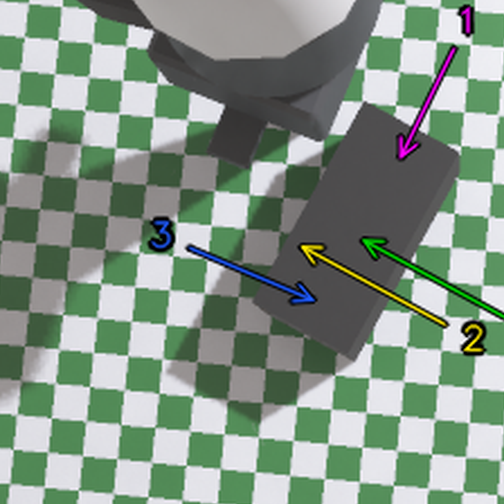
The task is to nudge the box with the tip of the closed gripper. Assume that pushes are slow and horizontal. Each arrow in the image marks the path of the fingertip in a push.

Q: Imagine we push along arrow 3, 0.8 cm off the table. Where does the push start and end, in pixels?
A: From (189, 247) to (312, 299)

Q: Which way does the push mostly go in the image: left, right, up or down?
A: right

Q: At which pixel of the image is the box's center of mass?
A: (359, 235)

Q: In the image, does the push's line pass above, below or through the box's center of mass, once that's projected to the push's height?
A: Below it

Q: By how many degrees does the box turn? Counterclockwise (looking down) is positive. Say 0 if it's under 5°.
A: 21
